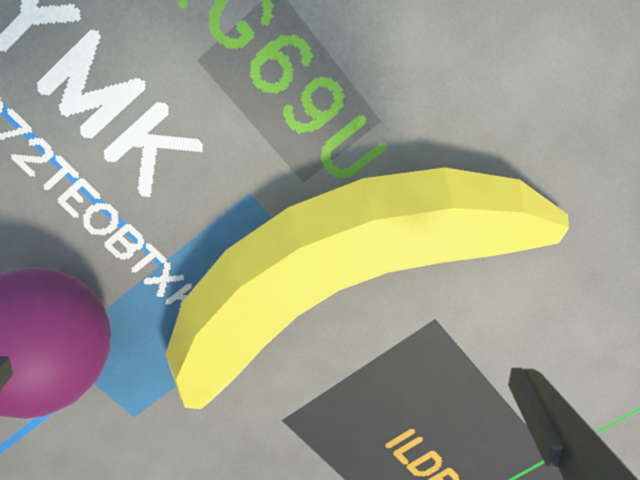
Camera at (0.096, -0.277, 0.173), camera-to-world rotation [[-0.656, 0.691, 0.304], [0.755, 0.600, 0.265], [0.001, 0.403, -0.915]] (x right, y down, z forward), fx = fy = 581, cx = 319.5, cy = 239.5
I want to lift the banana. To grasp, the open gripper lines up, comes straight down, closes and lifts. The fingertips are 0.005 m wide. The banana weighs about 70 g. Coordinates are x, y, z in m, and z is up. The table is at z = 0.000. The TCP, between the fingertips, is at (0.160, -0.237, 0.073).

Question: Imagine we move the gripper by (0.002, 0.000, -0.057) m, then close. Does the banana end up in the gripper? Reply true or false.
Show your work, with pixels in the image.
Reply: Open fingertips: (101, 252) and (446, 261)
Their height above the table: 0.015 m
Way in: a finger hits the banana at (451, 259).
Answer: false
